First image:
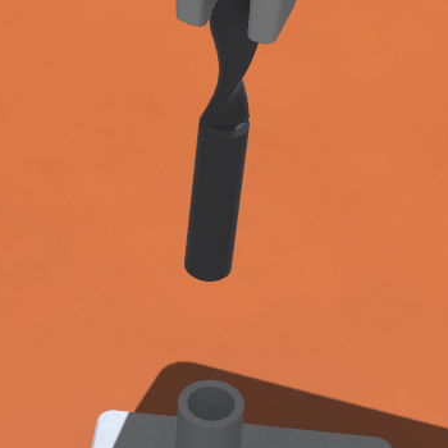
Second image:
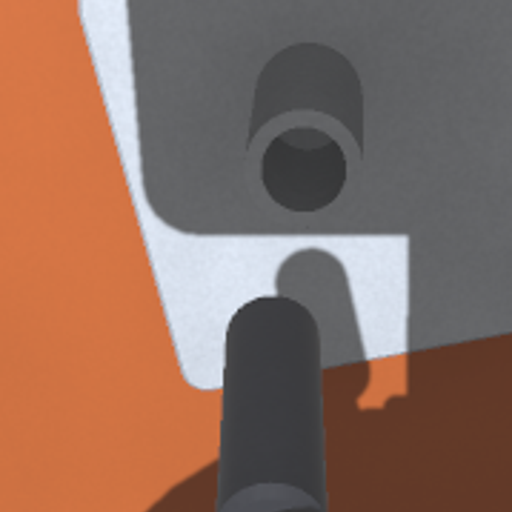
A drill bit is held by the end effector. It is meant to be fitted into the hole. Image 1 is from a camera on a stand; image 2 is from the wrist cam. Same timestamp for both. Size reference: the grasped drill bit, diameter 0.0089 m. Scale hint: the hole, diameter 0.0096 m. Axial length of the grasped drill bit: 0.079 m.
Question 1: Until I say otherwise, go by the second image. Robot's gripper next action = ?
Swing the drill bit's tail end 2° to the left, pivoting on its leading end. Move the drill bit 1.9 mm to the right and 2.2 mm nearer to the camera. Then push it straight in.
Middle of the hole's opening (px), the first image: [211, 403]
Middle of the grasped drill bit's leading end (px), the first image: [207, 268]
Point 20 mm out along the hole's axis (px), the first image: [216, 330]
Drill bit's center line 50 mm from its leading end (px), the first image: [232, 52]
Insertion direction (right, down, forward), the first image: [-0.07, 0.77, 0.63]
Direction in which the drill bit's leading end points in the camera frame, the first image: [-0.10, 0.76, 0.64]
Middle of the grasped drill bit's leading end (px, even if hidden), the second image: [272, 336]
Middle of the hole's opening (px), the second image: [303, 170]
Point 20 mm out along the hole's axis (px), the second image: [298, 242]
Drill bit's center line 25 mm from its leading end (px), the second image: [272, 469]
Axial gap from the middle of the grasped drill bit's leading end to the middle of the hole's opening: 37.2 mm
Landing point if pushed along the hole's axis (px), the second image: [285, 188]
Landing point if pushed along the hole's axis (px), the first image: [198, 407]
